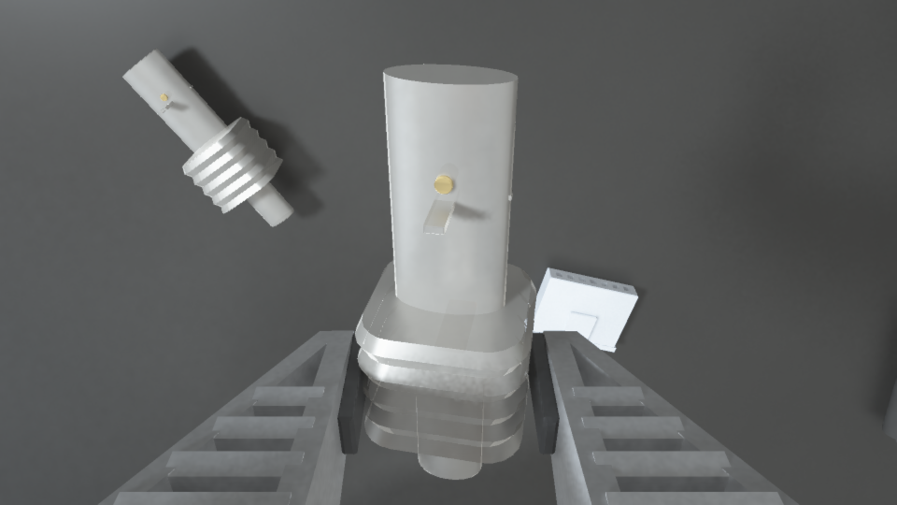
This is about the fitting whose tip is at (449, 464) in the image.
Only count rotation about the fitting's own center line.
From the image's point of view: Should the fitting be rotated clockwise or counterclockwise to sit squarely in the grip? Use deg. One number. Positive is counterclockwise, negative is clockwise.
10.9
